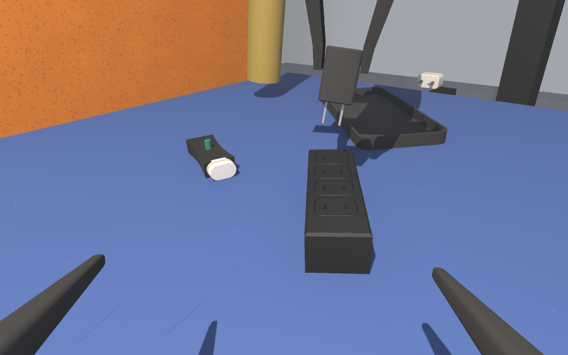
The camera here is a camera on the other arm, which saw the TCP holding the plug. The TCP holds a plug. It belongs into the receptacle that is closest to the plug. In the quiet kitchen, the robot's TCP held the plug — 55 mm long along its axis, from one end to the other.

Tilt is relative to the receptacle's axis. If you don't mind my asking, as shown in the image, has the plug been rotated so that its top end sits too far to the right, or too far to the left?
Its top end sits 9° too far to the right.
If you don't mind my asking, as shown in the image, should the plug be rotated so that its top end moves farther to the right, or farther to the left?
Its top end should move 9° farther to the left.
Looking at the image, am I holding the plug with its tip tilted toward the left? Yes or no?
Yes
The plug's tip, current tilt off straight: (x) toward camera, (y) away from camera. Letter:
x
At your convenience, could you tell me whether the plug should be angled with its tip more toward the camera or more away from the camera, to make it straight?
Away
